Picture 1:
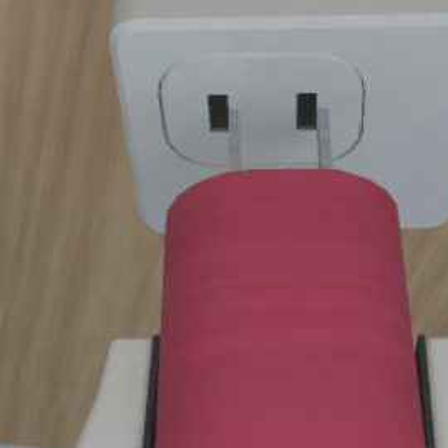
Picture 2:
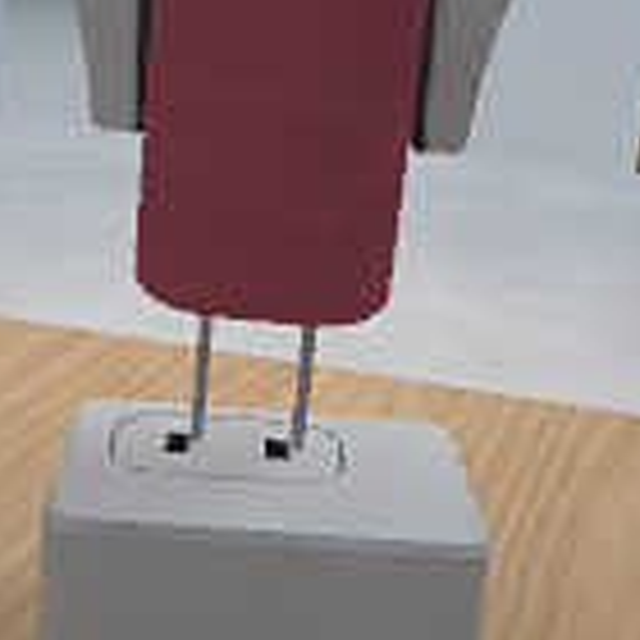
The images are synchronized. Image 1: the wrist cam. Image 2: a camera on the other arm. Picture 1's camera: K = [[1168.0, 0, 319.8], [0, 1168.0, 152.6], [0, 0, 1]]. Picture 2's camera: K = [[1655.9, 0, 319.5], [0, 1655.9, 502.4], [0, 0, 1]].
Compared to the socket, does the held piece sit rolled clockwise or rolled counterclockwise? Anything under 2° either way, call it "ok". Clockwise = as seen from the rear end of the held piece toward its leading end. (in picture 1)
ok
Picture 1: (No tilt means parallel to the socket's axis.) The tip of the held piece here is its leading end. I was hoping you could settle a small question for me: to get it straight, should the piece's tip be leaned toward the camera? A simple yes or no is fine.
No
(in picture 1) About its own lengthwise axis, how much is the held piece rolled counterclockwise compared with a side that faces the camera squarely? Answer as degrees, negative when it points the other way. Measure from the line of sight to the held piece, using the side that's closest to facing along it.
-1
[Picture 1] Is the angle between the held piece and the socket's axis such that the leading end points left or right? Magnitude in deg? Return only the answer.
Left, 1°
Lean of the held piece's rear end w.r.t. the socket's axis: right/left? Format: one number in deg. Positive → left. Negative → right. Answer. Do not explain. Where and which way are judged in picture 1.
-1
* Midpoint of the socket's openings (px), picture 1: [262, 112]
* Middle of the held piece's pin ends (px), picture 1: [278, 121]
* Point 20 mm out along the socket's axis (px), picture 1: [262, 220]
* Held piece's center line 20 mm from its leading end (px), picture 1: [282, 233]
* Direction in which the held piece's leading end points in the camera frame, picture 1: [-0.05, -0.77, 0.64]
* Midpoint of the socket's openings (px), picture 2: [227, 446]
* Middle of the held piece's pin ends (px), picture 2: [246, 437]
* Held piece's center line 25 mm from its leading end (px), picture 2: [266, 244]
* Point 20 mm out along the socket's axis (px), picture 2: [239, 292]
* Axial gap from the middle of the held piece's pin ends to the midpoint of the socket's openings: 1.5 mm
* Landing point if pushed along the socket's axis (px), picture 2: [246, 448]
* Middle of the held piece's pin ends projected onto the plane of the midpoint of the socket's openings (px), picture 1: [278, 114]
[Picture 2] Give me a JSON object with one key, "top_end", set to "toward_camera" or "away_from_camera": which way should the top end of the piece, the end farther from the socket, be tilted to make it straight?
{"top_end": "away_from_camera"}
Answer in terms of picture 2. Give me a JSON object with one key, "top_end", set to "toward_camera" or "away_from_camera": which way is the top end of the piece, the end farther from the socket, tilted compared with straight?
{"top_end": "toward_camera"}
